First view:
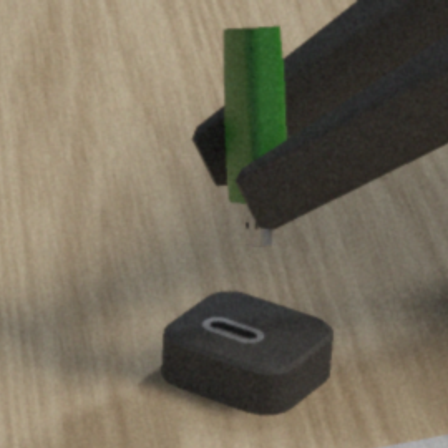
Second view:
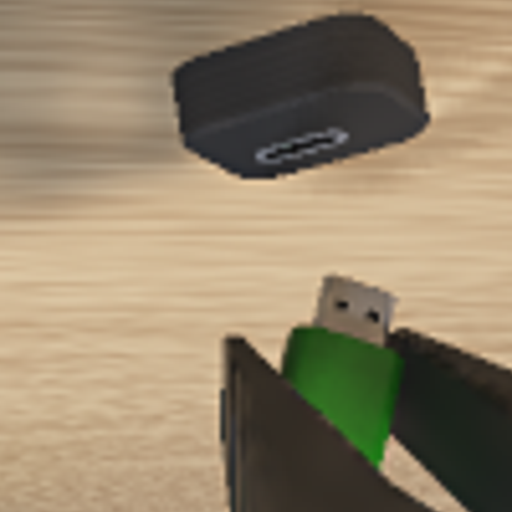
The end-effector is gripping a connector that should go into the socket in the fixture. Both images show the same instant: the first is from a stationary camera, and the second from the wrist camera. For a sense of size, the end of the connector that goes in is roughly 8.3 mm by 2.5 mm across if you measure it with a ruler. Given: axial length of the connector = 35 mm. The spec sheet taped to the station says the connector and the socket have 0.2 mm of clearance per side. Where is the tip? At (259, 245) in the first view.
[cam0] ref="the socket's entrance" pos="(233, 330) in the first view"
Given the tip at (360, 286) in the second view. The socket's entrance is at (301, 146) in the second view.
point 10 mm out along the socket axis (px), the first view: (236, 277)
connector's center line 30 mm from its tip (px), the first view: (252, 58)
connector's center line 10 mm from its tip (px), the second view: (340, 372)
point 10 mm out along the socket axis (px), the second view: (316, 232)
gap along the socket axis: 1.70 cm
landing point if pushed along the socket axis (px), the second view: (333, 137)
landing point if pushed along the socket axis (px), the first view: (253, 337)
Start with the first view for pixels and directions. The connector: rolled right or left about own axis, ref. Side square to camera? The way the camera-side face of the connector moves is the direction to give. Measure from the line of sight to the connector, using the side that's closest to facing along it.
right
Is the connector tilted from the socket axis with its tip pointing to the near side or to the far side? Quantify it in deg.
near side, 22.9°
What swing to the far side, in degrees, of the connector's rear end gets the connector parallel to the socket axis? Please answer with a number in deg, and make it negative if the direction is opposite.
-22.9
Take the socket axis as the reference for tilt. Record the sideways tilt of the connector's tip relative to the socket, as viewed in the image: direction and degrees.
Right, 6.0°
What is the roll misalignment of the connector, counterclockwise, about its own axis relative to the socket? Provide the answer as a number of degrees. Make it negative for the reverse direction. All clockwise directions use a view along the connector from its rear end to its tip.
-35.6
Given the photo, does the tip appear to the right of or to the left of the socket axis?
right
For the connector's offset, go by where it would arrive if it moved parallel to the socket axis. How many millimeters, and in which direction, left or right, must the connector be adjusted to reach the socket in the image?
3.4 mm, left
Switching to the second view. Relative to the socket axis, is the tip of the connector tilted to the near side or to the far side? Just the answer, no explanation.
far side
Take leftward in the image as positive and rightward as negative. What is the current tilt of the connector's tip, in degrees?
-21.1°
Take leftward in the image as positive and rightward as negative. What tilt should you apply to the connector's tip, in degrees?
21.1°
